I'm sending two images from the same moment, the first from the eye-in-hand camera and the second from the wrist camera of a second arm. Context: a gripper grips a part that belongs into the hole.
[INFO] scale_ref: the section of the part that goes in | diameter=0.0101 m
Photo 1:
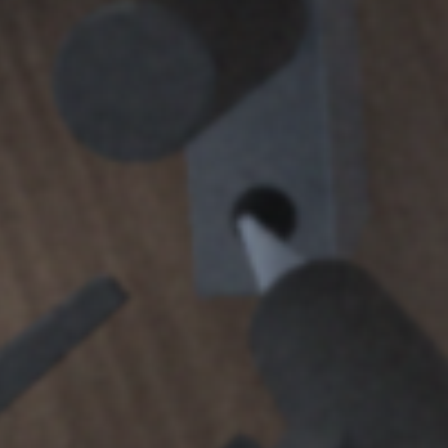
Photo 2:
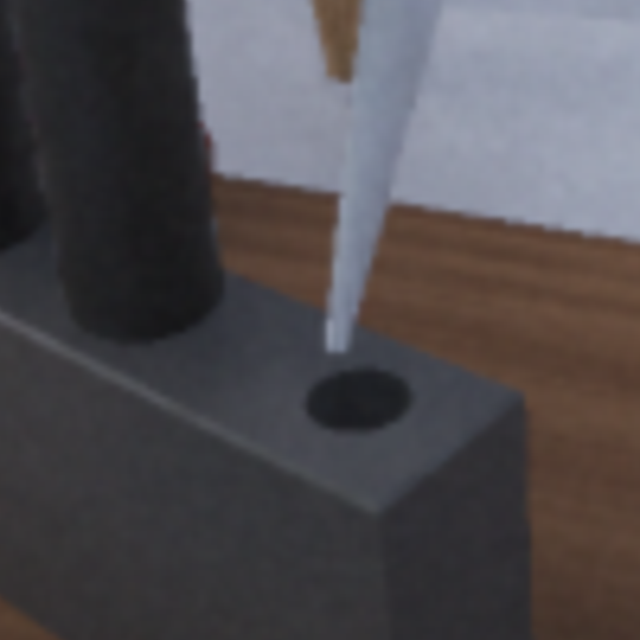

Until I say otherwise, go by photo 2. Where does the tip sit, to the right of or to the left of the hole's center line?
Left

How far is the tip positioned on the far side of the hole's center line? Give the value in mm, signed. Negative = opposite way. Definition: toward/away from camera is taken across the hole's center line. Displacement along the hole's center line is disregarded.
-0.6

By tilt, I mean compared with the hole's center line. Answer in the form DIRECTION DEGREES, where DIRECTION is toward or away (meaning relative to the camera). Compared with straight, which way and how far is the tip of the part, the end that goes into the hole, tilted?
toward 12

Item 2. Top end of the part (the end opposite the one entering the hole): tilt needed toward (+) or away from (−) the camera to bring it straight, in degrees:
12°
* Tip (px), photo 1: (246, 223)
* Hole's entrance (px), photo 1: (264, 218)
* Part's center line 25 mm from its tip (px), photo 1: (277, 267)
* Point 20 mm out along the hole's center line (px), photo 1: (241, 248)
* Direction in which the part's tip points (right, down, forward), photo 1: [-0.33, -0.10, 0.94]
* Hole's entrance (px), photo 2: (358, 399)
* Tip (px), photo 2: (335, 348)
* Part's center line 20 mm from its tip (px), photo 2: (374, 147)
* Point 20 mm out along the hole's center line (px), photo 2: (341, 222)
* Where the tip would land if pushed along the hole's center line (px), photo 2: (342, 405)
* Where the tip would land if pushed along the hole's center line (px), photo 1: (253, 214)

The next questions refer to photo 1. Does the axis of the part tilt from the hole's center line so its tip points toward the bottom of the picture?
No
